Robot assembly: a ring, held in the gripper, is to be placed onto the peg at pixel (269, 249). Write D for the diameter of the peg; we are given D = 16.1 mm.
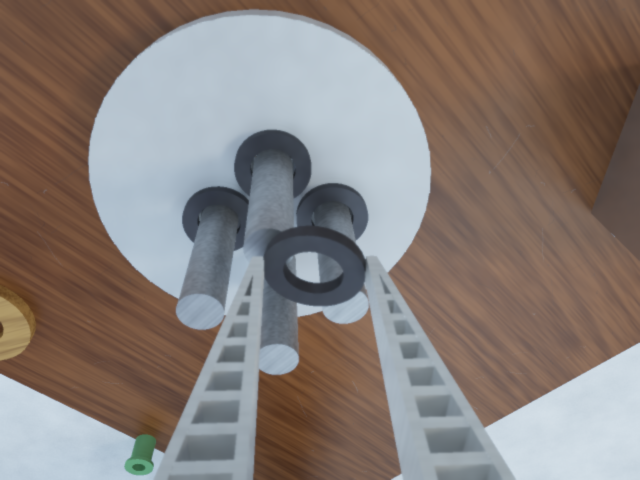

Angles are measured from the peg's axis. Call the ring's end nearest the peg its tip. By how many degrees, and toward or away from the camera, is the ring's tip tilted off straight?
10.4 degrees, toward the camera.
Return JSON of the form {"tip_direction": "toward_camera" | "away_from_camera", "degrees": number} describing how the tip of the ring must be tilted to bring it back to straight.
{"tip_direction": "away_from_camera", "degrees": 10.4}
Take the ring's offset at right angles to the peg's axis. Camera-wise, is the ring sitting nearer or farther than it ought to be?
farther
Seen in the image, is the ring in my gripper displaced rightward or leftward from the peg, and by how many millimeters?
Rightward, 14.3 mm
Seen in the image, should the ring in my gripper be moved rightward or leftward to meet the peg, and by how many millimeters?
Leftward, 14.3 mm
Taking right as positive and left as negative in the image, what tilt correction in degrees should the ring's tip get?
-9.7°
